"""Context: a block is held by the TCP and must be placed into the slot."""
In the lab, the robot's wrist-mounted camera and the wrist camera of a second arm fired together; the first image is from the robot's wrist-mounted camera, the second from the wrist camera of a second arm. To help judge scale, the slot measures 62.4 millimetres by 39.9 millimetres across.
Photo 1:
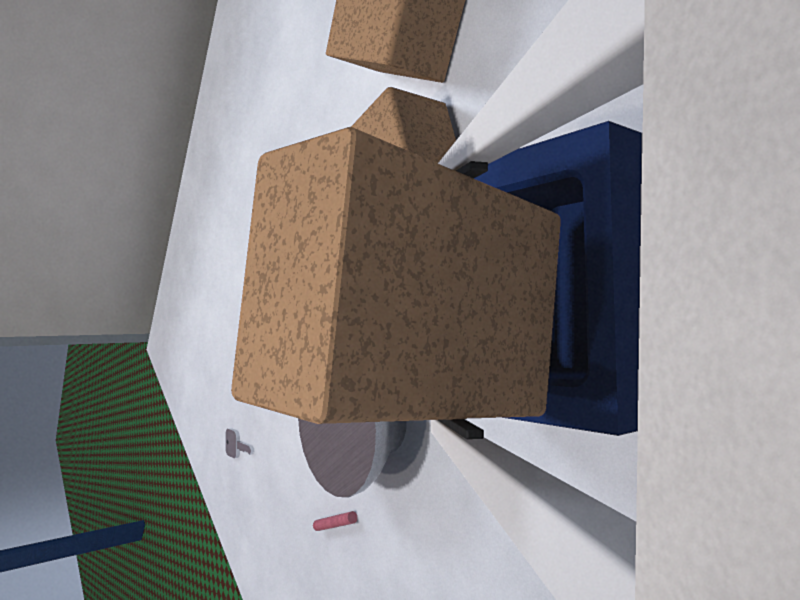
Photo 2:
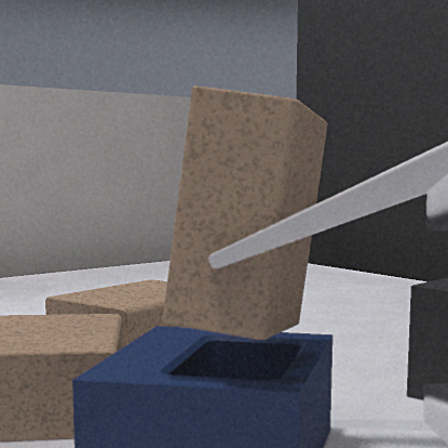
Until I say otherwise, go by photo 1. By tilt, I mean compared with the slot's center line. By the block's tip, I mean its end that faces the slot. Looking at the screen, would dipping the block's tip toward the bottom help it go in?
No

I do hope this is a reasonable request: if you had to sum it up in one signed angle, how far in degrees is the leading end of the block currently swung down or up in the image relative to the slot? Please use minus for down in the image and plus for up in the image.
-6.3°

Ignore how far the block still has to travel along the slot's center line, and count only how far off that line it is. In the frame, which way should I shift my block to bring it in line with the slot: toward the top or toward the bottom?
top

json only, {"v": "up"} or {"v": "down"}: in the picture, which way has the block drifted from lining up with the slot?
{"v": "down"}

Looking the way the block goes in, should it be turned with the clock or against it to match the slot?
Against it

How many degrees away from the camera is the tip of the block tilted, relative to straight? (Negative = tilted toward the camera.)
5.8°

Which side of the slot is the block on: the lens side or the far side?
the lens side
